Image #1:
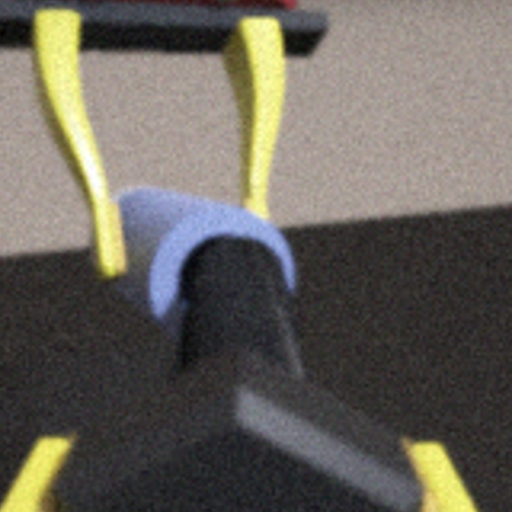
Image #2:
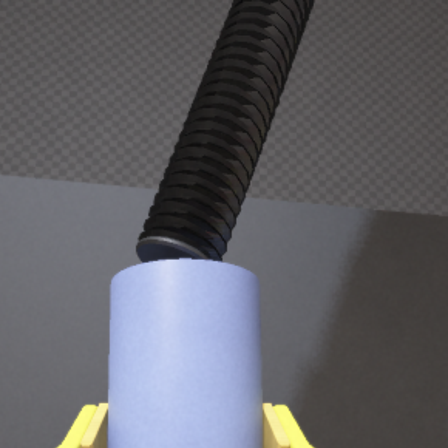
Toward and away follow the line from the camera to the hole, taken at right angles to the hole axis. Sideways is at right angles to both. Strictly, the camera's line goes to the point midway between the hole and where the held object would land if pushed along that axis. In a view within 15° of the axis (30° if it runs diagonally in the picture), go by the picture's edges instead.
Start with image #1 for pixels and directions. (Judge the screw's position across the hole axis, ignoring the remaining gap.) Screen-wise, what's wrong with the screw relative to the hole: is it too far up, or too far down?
It's too far up on the screen.
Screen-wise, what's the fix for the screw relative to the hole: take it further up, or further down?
Take it further down on the screen.
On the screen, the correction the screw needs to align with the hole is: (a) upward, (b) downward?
(b) downward
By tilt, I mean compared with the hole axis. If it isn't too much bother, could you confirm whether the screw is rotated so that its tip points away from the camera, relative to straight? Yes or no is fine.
Yes
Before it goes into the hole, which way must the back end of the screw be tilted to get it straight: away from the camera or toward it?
The back end must be tilted 15° away from the camera.
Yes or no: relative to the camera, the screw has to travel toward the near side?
Yes
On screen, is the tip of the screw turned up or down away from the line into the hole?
up
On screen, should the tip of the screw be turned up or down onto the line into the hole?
down
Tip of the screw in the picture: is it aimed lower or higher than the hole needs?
higher
